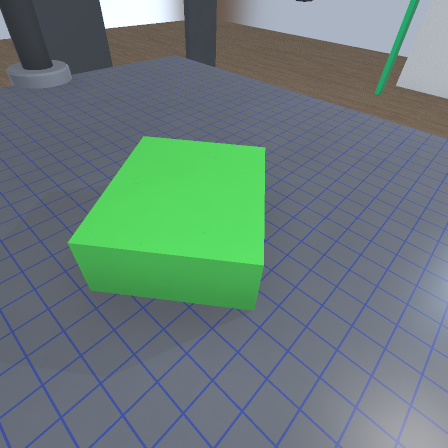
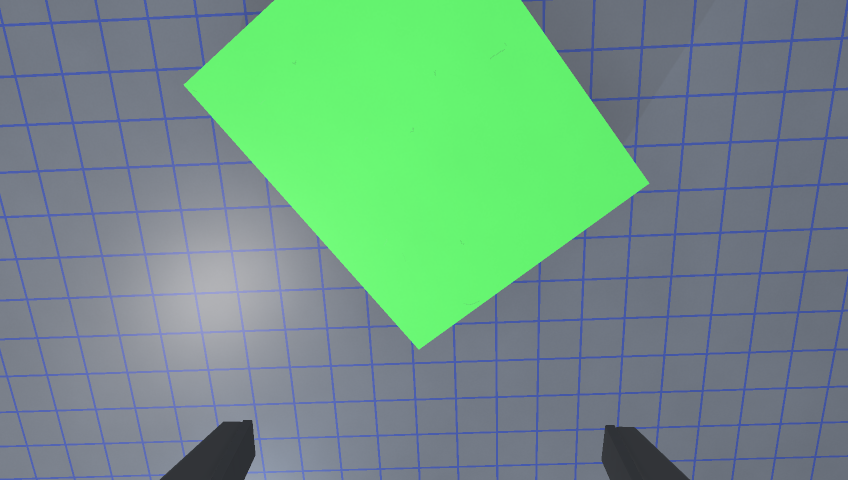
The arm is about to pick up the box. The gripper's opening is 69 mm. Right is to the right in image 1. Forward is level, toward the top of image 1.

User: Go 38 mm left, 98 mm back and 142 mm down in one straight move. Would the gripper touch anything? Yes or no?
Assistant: Yes
